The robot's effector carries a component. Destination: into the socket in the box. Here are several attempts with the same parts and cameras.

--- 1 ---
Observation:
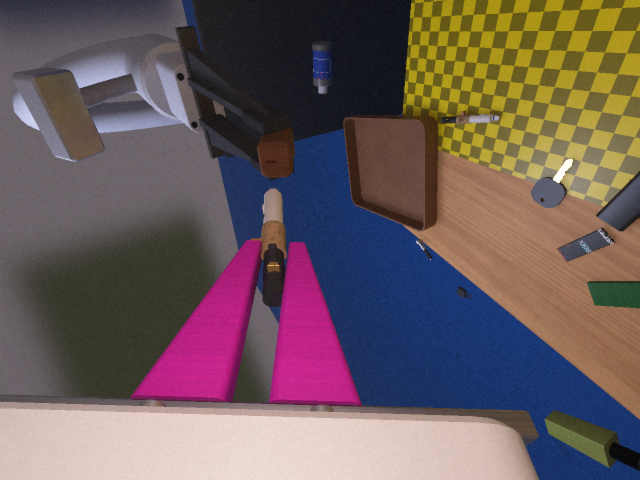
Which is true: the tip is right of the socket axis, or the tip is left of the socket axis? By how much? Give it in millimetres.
4 mm right

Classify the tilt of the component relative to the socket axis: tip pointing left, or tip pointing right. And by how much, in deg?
7 deg left

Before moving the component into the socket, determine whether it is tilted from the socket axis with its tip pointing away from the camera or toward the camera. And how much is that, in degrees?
4 deg away

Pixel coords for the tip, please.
(272, 188)

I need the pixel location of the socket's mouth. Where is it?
(271, 162)

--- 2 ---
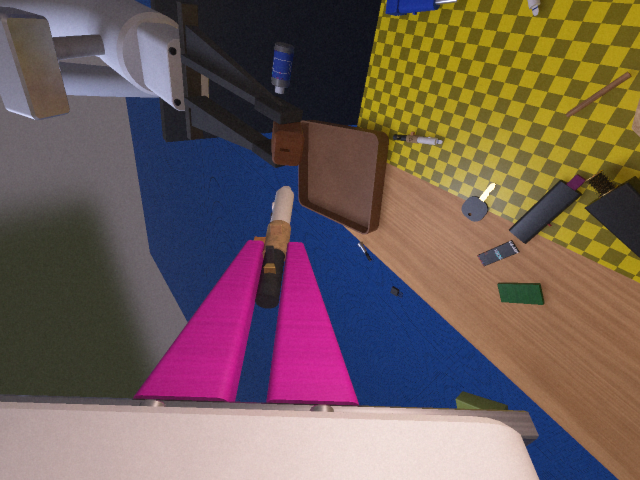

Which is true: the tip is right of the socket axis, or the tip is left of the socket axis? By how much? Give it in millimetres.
1 mm left

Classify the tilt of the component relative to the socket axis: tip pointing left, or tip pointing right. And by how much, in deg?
8 deg right

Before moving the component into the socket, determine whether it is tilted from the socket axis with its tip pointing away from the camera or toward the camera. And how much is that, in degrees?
0 deg

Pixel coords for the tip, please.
(286, 186)

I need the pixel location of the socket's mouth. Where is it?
(284, 150)

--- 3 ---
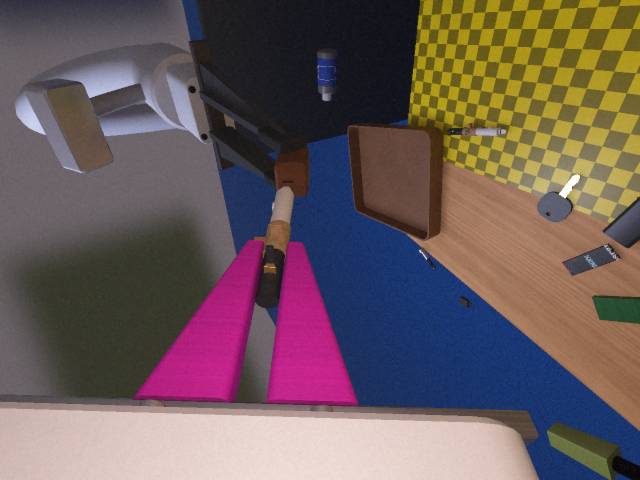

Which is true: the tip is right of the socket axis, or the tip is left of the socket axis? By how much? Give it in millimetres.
0 mm

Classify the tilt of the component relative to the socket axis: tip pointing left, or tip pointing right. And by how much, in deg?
0 deg

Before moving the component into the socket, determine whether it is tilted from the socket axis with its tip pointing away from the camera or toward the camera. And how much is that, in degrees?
0 deg

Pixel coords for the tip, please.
(286, 186)

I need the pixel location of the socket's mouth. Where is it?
(288, 182)

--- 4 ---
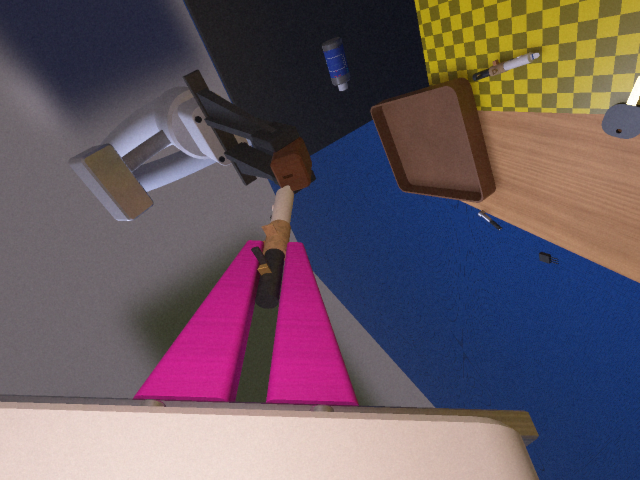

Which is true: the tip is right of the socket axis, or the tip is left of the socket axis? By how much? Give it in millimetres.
0 mm

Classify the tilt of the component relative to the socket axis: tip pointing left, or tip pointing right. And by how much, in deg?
0 deg

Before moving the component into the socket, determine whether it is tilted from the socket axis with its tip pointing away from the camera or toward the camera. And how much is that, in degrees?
0 deg

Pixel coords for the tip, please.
(286, 186)

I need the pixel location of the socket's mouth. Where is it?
(287, 176)

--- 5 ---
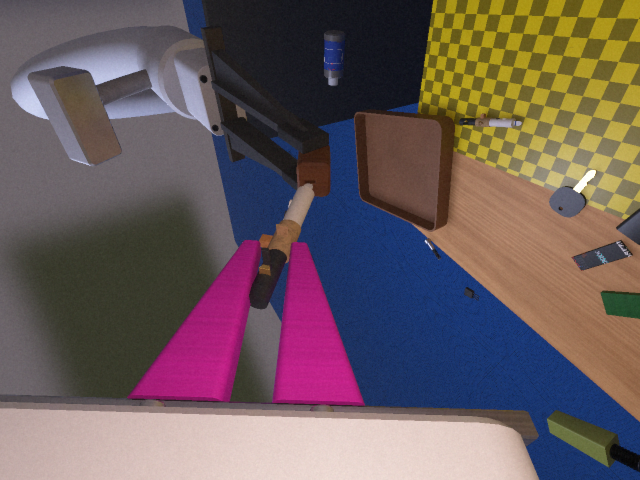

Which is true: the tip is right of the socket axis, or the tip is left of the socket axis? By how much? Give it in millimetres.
0 mm

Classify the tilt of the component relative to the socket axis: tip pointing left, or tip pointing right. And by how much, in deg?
12 deg right

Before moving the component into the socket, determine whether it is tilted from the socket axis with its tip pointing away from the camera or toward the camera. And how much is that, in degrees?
1 deg toward

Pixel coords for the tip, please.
(309, 184)

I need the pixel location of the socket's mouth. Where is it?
(310, 182)

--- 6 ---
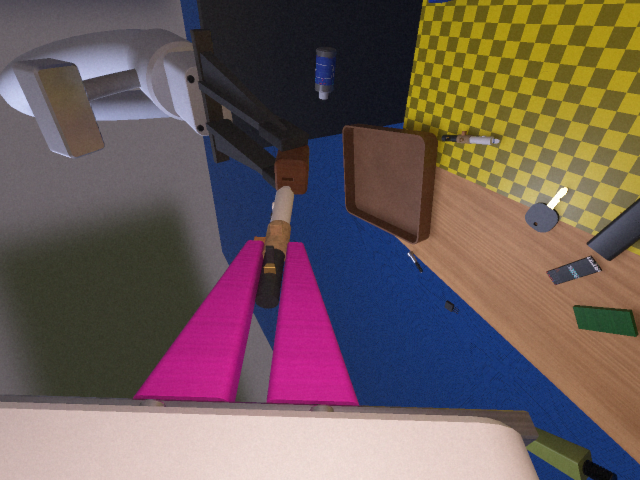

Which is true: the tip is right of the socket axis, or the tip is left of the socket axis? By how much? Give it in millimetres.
0 mm

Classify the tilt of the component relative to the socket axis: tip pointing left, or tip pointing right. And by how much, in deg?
0 deg

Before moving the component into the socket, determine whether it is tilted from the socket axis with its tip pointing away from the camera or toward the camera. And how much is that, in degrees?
0 deg

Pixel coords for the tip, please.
(286, 186)

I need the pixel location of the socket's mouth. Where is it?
(287, 179)

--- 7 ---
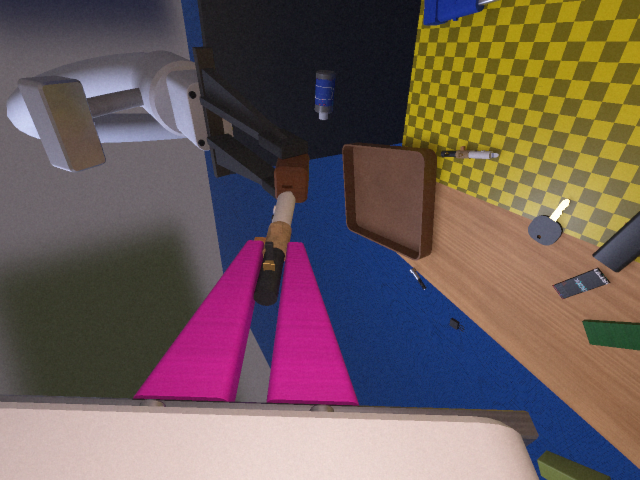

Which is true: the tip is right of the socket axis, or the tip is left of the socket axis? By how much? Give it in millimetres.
1 mm right

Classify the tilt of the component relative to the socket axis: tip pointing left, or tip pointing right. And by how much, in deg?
1 deg right

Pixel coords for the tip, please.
(288, 191)

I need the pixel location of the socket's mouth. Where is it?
(287, 187)
